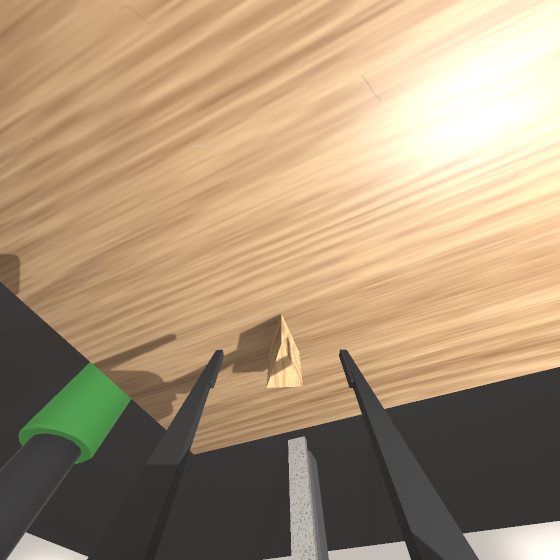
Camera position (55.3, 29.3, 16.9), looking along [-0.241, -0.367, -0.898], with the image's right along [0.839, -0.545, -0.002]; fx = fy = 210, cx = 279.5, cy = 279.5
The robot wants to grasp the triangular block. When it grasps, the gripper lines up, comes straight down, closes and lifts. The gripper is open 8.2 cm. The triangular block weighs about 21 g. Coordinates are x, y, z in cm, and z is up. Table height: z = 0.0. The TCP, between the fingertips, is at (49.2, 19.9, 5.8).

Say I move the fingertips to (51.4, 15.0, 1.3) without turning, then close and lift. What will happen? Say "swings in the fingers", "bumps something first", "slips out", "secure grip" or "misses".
bumps something first

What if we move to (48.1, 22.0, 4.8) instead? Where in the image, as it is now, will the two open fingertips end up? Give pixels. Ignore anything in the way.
(196, 331) and (308, 331)

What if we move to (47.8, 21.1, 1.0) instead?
(215, 311) and (305, 311)

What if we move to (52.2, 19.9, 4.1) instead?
(260, 319) and (370, 319)
